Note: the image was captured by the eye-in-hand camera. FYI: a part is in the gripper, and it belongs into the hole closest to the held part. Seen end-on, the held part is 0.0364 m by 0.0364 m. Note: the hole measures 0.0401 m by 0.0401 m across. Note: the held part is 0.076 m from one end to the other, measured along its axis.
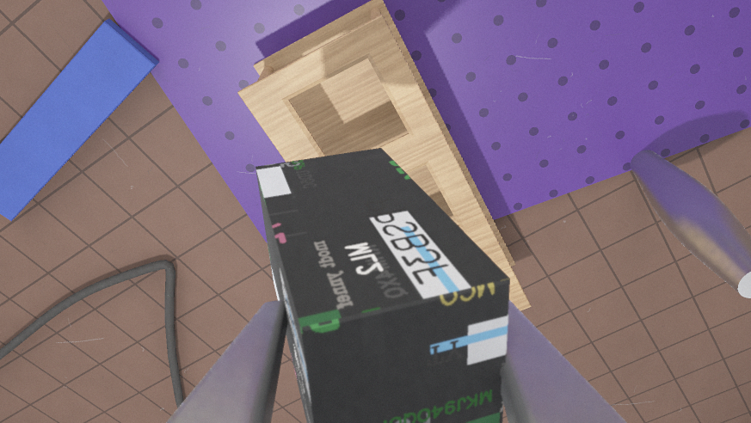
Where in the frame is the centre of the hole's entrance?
(349, 118)
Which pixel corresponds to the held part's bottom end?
(325, 213)
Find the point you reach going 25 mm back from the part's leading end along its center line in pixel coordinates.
(345, 252)
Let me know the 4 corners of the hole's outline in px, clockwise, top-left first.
(287, 100), (367, 59), (409, 134), (333, 171)
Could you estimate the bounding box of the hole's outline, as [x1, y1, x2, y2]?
[287, 59, 409, 171]
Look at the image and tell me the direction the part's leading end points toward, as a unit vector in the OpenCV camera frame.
[-0.31, -0.37, 0.88]
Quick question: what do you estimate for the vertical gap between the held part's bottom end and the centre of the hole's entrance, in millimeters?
91
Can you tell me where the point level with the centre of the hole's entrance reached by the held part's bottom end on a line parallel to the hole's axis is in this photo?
(339, 101)
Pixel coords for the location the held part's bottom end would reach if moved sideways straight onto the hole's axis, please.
(341, 235)
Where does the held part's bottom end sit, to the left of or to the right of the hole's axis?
left
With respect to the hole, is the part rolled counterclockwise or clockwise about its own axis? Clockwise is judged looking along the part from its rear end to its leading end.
clockwise
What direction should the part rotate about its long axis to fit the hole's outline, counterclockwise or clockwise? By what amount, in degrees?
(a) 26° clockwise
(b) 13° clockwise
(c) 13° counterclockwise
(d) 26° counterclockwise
d
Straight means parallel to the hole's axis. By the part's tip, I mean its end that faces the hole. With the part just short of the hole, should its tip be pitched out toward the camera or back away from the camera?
Out toward the camera
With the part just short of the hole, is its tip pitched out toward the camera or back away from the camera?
Back away from the camera
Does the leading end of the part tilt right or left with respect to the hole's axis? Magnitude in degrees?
15° left
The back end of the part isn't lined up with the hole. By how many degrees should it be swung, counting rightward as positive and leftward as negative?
-15°
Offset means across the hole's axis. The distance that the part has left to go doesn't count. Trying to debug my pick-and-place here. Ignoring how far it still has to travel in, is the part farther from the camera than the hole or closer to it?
Closer
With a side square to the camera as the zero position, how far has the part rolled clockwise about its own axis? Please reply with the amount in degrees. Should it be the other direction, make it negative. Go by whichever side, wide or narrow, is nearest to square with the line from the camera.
+19
